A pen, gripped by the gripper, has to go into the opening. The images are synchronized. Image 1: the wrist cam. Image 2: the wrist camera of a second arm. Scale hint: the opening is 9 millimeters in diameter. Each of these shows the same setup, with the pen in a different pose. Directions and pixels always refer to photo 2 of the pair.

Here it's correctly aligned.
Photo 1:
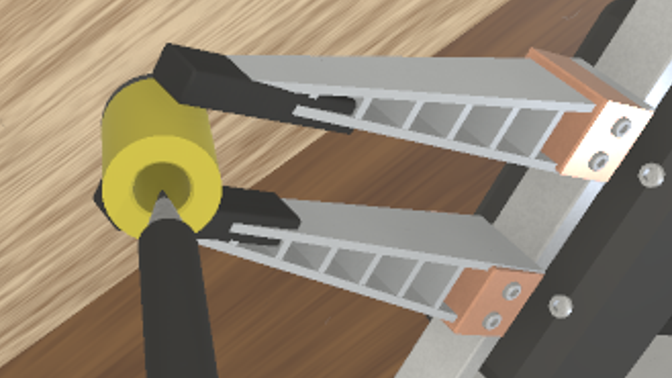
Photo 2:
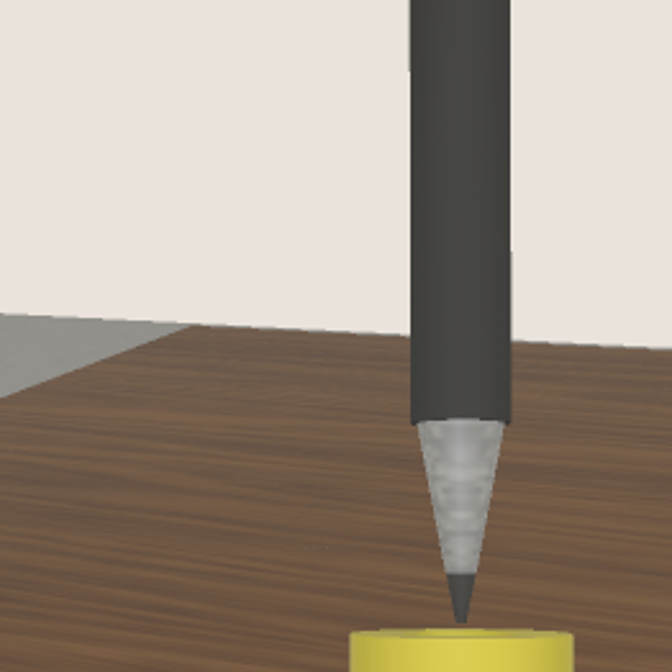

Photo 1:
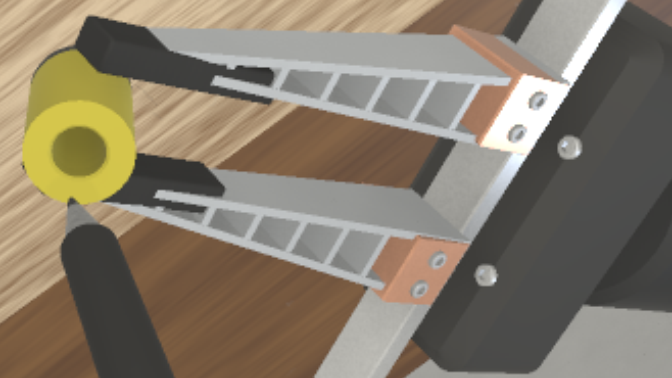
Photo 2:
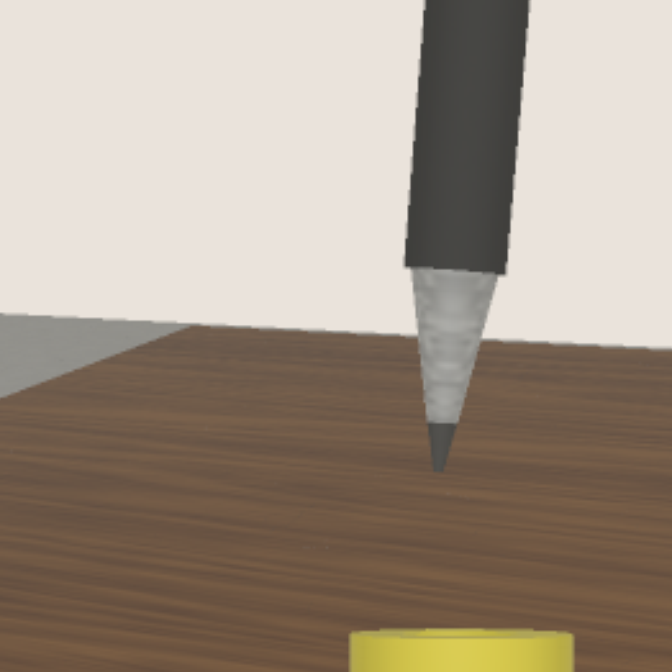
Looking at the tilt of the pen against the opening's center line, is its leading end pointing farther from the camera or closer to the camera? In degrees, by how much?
Farther, 9°
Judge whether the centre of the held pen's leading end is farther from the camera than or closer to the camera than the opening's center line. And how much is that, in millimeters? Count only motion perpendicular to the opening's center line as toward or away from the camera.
Farther, 0.3 mm

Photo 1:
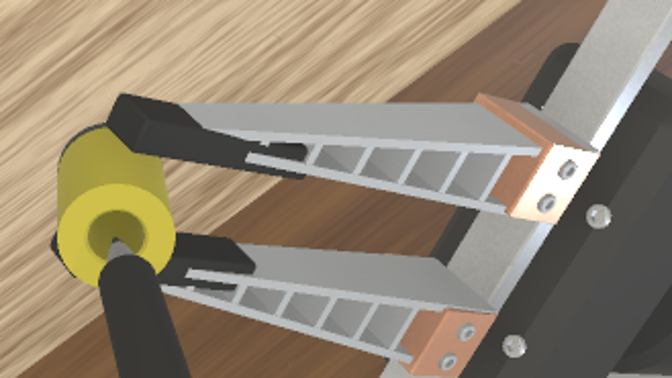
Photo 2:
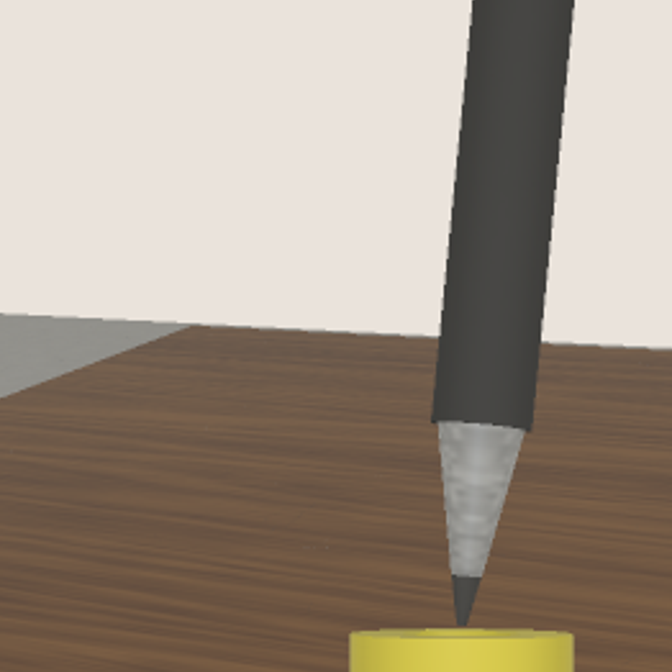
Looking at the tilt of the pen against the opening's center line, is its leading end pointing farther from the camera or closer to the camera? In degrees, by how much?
Farther, 1°
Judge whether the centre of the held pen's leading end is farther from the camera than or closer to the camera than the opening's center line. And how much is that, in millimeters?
Farther, 0.2 mm

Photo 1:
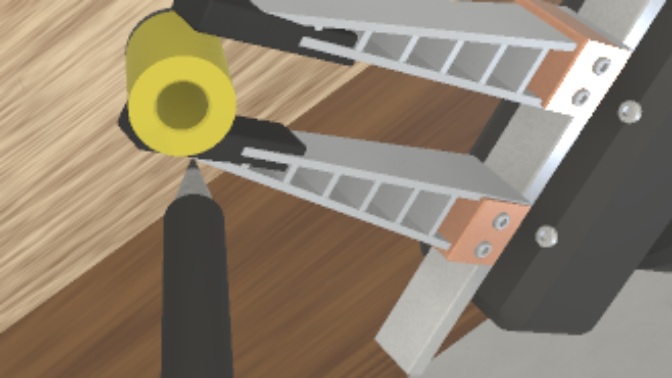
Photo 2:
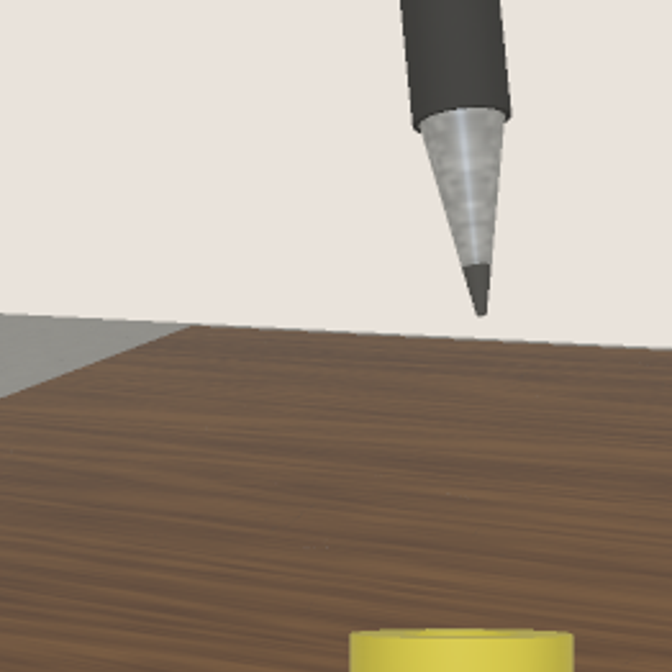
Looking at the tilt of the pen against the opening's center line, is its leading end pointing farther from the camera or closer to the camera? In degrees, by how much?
Closer, 1°
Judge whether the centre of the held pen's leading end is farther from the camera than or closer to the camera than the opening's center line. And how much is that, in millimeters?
Farther, 1.0 mm

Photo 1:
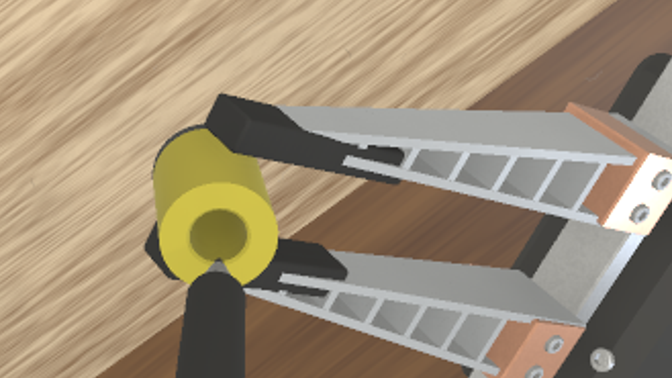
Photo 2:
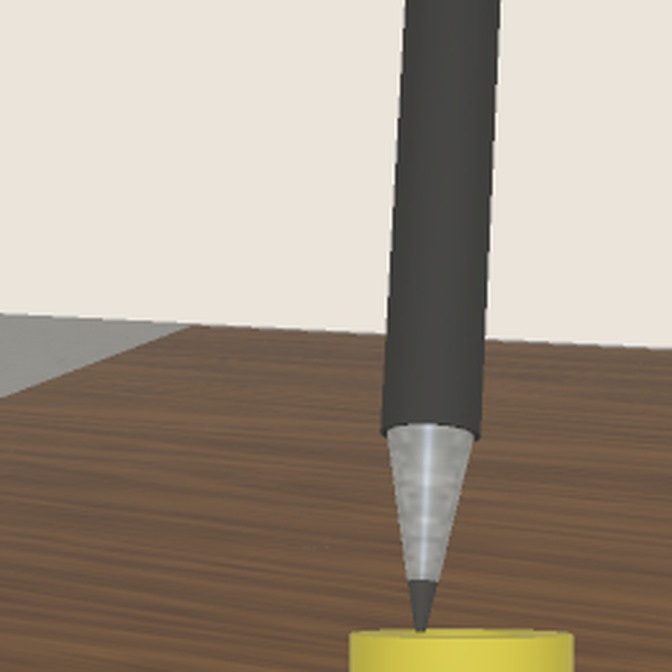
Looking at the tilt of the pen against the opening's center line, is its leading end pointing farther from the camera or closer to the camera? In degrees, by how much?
Closer, 9°
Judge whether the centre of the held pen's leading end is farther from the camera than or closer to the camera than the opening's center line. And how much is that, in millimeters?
Closer, 1.8 mm
